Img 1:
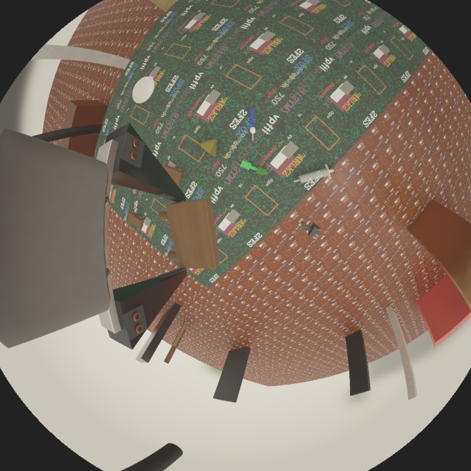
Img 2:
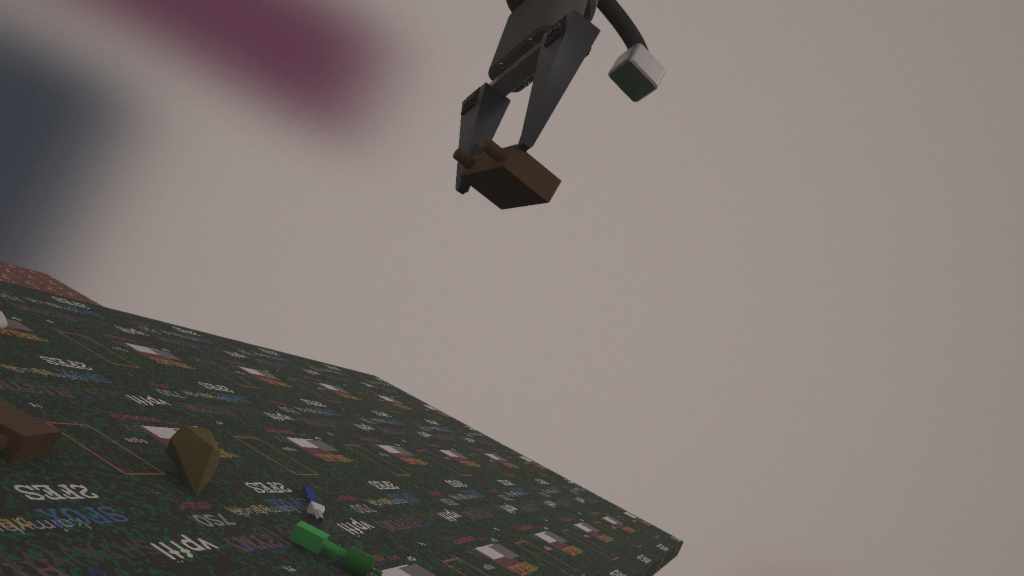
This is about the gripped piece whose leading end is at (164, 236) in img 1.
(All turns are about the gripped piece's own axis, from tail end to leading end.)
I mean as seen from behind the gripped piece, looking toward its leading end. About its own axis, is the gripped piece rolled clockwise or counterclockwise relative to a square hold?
counterclockwise
